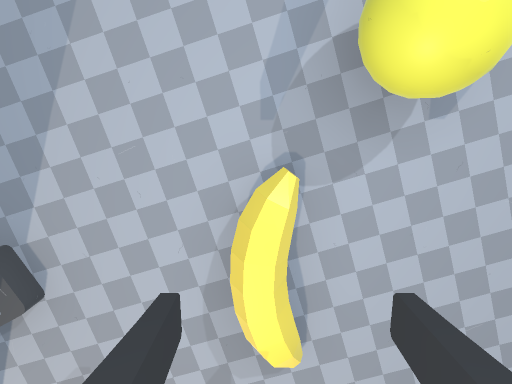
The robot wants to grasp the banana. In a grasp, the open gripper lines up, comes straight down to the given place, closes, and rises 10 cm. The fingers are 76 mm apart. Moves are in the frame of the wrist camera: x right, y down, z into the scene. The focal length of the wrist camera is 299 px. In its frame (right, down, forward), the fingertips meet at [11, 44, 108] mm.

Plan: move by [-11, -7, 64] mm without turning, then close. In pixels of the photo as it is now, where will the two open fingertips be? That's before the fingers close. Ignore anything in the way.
[190, 256] and [322, 255]

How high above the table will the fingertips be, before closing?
11 mm

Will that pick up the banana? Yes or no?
Yes

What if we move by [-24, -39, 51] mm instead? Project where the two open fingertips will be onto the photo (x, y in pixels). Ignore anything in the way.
[159, 200] and [302, 200]

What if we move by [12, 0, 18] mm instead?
[220, 295] and [400, 295]

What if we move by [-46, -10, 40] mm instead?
[108, 260] and [262, 260]

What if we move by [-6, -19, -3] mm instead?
[160, 263] and [377, 263]

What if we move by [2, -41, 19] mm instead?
[196, 198] and [375, 197]

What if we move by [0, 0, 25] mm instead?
[194, 290] and [366, 290]

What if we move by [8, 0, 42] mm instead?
[217, 279] and [369, 279]

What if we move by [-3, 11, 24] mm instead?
[188, 315] and [361, 315]
